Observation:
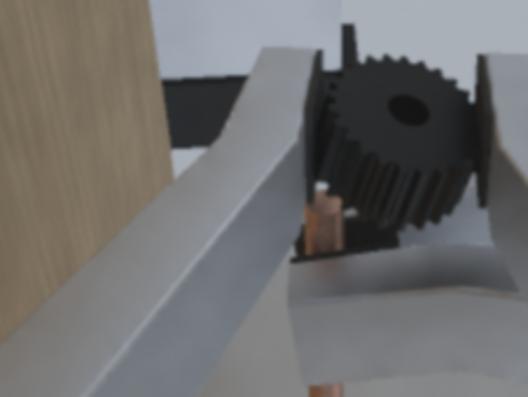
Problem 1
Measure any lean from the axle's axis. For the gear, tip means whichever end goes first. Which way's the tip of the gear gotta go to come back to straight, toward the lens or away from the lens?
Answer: Toward
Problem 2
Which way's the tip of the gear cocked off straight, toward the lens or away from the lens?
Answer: Away
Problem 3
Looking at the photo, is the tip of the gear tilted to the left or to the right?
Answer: To the left.
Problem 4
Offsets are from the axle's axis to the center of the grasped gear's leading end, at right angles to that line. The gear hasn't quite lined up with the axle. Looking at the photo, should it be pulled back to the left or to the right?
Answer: It should be pulled back to the left.
